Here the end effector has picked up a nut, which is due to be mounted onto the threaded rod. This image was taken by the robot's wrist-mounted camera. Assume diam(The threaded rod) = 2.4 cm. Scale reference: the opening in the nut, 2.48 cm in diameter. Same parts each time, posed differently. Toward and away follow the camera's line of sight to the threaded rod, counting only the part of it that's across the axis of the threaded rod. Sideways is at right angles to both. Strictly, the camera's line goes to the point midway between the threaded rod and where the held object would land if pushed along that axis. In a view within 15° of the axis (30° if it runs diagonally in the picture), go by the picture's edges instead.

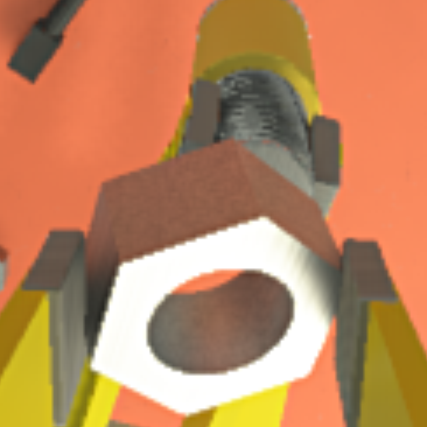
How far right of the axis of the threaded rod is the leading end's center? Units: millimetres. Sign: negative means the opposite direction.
-10
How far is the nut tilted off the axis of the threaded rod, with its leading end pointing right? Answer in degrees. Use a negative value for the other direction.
-15
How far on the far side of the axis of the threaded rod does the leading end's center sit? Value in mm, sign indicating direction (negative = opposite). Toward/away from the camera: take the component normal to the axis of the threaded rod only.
0

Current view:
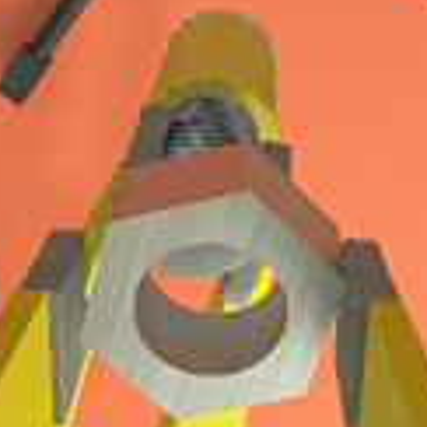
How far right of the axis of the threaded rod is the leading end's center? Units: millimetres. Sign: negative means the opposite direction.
+4
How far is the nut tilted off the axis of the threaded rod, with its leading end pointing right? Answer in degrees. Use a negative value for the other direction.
-1
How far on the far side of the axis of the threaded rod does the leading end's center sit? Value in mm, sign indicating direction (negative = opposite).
0

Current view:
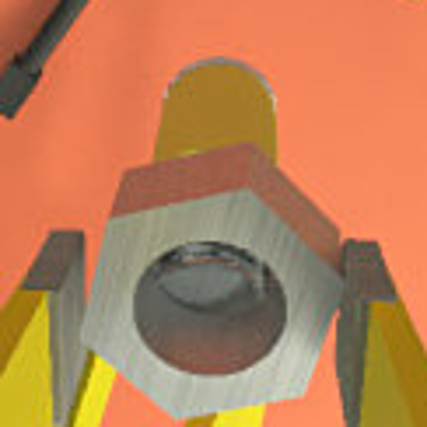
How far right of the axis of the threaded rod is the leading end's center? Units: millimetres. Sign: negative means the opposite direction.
+1
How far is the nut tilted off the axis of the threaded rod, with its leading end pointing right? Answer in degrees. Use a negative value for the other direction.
+1
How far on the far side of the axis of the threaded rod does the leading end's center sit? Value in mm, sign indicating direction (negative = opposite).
-14

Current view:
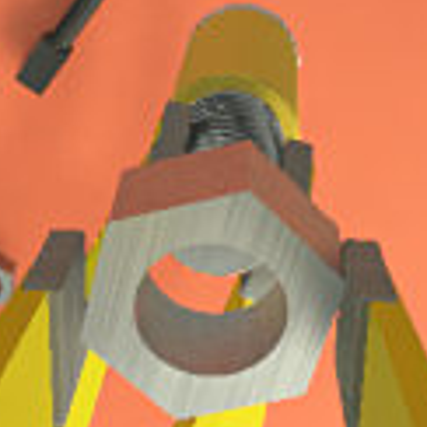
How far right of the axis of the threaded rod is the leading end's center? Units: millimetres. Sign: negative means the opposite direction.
0
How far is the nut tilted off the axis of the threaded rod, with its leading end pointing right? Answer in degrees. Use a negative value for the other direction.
-2
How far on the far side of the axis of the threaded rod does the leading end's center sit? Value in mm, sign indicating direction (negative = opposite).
0

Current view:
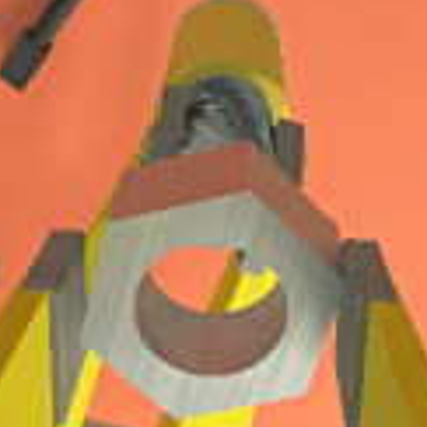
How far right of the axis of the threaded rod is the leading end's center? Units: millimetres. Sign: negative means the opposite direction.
0
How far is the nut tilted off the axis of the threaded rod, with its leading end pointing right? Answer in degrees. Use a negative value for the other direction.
0
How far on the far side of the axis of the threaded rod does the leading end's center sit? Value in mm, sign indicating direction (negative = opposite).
0

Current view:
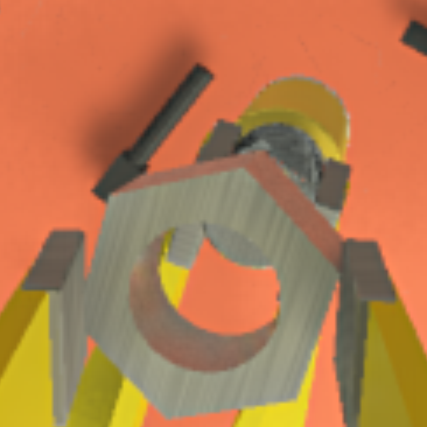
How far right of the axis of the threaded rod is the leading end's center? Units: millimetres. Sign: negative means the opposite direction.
-1
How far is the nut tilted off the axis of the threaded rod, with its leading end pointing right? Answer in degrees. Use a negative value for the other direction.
+3
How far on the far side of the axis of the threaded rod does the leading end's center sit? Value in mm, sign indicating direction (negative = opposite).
+3

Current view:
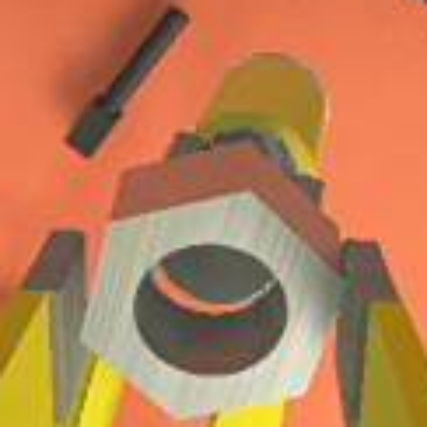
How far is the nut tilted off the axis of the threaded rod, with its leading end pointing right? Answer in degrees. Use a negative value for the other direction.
-8
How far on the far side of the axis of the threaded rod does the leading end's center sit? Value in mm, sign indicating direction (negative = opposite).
-2

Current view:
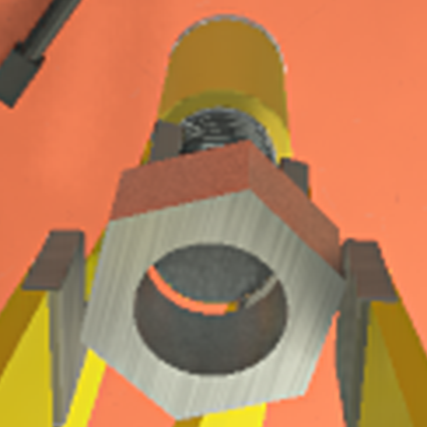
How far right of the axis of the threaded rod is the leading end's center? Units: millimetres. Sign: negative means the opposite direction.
0
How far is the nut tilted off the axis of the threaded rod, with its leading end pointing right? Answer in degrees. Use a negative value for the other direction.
0
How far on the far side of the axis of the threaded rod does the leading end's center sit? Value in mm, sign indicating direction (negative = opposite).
0
